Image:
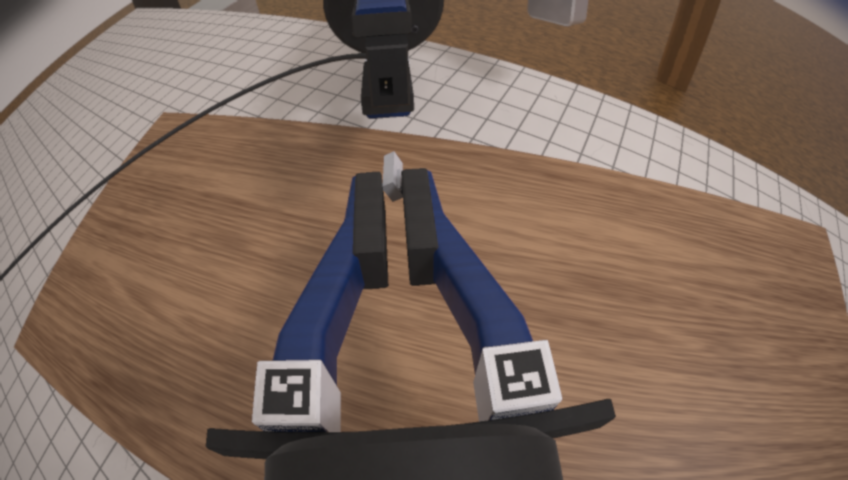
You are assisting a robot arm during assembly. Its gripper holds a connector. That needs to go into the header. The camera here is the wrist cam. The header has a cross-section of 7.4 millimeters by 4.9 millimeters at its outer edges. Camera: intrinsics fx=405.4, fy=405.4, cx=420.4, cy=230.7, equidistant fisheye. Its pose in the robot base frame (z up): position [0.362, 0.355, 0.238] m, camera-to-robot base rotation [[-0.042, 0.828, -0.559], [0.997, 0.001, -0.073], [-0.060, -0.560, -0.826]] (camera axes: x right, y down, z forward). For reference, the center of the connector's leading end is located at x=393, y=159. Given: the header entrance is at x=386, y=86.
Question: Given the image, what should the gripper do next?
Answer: Swing the connector's rear end 3 deg to the right, pivoting on its tip. Turn it 26 deg clockwise, as seen from its rear end. Shift the connector 2 mm to the left and 32 mm toward the viewer. Then guide it straight in.
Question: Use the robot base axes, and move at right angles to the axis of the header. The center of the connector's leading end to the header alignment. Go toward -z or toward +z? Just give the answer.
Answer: +z
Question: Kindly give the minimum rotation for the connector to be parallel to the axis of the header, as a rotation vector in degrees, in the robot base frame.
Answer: [0, 0, 3]
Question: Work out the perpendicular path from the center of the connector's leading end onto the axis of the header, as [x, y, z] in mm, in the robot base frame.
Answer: [-4.9, 0.3, 31.8]
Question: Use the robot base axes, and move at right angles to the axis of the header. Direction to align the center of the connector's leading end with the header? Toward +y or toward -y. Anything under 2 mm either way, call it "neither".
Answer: neither
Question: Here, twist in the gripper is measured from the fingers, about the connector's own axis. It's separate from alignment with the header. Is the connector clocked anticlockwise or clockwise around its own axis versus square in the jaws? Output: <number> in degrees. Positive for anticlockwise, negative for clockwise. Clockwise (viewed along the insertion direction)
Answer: +26
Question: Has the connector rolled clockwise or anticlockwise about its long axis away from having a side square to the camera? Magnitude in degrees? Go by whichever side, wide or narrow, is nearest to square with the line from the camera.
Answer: 31 deg anticlockwise
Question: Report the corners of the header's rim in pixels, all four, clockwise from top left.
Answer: x=378, y=78, x=392, y=77, x=393, y=95, x=379, y=96
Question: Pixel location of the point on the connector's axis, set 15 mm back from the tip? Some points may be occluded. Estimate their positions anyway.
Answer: x=392, y=183
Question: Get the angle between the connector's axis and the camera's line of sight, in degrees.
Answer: 37
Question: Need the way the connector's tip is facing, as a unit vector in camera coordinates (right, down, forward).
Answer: [-0.03, -0.73, 0.68]
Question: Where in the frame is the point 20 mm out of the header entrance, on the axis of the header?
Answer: x=386, y=114
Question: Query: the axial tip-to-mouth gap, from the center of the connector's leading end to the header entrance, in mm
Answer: 1
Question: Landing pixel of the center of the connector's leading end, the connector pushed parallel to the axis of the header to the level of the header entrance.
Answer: x=393, y=157
